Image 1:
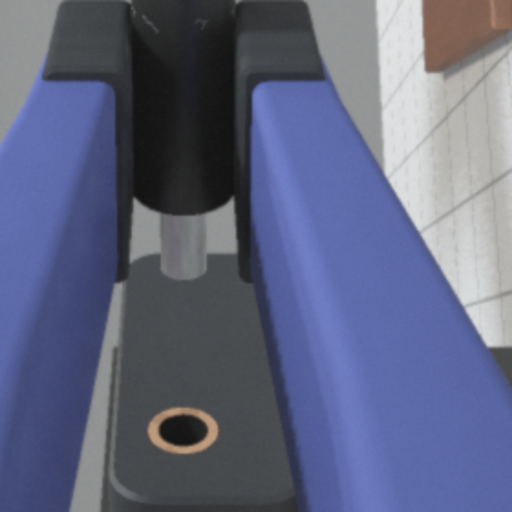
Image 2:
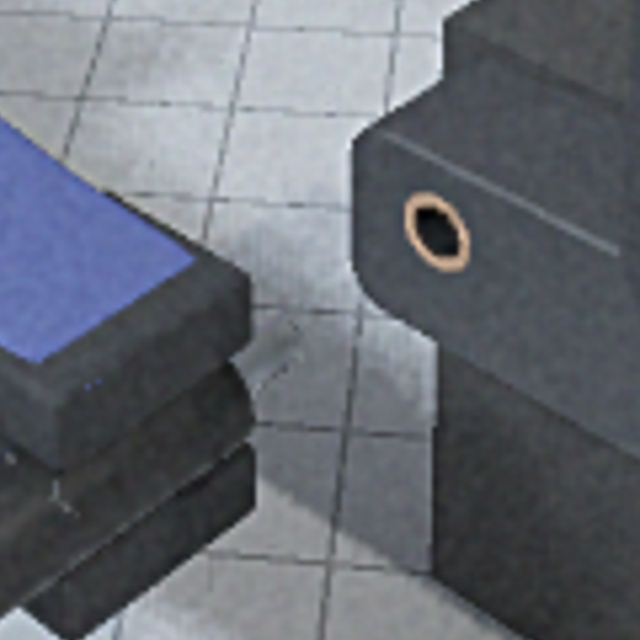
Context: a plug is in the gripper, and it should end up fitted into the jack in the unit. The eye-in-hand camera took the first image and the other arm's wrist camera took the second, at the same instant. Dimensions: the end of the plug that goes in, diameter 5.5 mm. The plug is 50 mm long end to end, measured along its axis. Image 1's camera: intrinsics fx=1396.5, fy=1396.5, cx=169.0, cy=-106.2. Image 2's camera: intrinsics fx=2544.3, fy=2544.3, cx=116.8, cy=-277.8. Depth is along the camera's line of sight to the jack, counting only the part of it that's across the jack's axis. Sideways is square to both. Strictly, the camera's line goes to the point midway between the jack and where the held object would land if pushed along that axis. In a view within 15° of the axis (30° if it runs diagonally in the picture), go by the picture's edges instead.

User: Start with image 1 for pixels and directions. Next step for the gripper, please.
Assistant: It's lined up and straight, so guide it straight in.
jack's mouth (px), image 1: (183, 430)
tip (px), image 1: (183, 273)
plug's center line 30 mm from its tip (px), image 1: (183, 39)
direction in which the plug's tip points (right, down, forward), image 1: [0.00, 0.96, 0.29]
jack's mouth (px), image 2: (436, 231)
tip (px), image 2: (287, 334)
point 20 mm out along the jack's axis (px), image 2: (306, 323)
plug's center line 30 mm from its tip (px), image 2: (63, 491)
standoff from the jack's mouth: 22.3 mm
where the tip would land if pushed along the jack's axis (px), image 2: (434, 231)
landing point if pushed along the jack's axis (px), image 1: (184, 431)
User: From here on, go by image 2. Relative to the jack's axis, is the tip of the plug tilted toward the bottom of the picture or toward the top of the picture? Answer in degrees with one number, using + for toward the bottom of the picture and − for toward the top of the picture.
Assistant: 0
